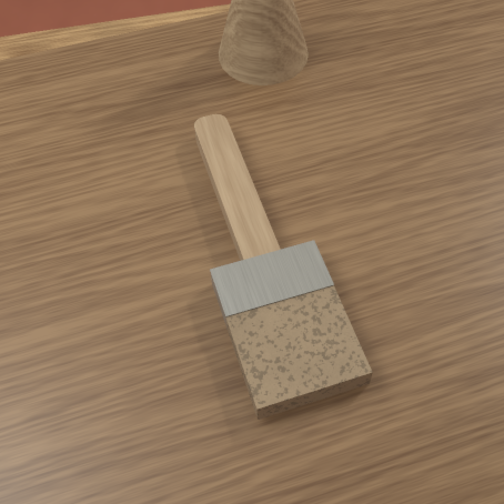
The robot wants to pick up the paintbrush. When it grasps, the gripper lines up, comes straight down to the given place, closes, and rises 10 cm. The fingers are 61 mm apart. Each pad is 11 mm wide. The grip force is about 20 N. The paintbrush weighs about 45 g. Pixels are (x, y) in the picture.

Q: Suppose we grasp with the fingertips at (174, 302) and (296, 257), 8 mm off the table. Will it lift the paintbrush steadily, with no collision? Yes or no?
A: No
